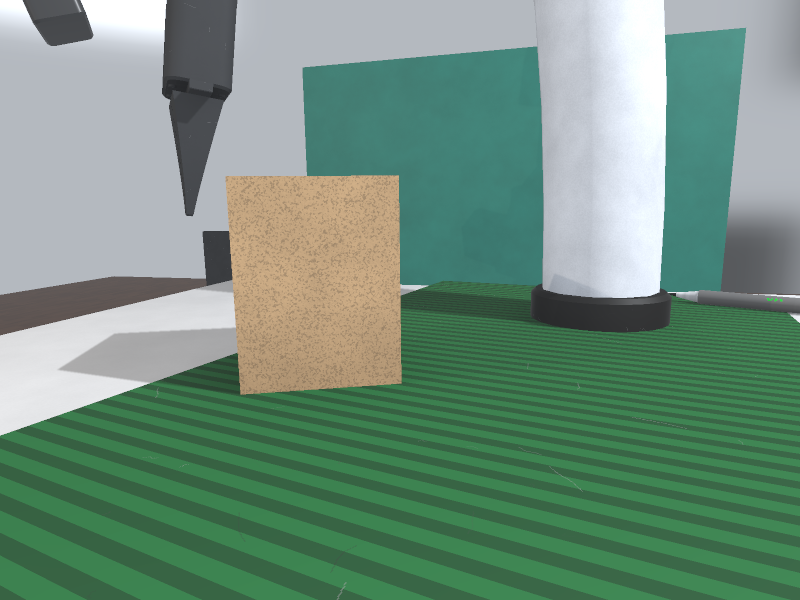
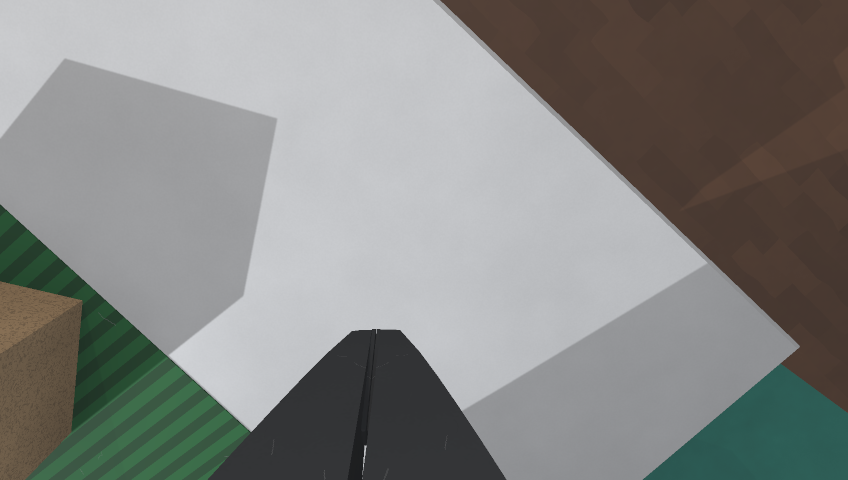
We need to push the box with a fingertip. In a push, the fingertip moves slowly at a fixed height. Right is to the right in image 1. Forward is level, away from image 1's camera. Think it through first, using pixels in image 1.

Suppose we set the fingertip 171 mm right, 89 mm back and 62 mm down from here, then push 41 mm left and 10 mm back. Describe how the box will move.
Center of mass: [317, 275]
Path: [430, 321] to [359, 326]
Looking along the push, its line passes 32 mm right of the center of mass.
Pushing on the right turns it counterclockwise.
Answer: It slides, and turns counterclockwise by about 15° (seen from above).
